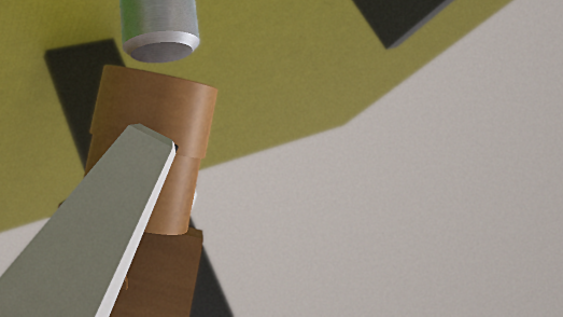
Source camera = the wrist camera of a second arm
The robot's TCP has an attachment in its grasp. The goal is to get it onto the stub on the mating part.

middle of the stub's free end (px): [161, 53]
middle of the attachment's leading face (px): [160, 76]
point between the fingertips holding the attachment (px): [170, 157]
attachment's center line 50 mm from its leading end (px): [119, 281]
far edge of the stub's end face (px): [162, 62]
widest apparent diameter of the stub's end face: 62 px
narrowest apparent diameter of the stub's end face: 21 px
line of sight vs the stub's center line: 71°
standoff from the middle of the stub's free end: 5.3 mm
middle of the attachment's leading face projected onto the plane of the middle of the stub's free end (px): [158, 56]
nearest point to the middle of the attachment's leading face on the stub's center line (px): [163, 73]
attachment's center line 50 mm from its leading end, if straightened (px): [179, 296]

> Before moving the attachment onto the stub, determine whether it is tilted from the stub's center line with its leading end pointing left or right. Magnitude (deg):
right, 16°

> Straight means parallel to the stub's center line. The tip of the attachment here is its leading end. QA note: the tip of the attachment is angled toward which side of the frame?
Right

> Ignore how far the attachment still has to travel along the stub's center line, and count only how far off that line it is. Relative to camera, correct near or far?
Near

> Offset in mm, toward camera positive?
-2.8 mm

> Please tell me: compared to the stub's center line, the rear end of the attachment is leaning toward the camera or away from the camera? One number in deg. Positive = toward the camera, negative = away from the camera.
-14

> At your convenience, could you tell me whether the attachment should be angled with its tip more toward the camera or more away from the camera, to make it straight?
Away
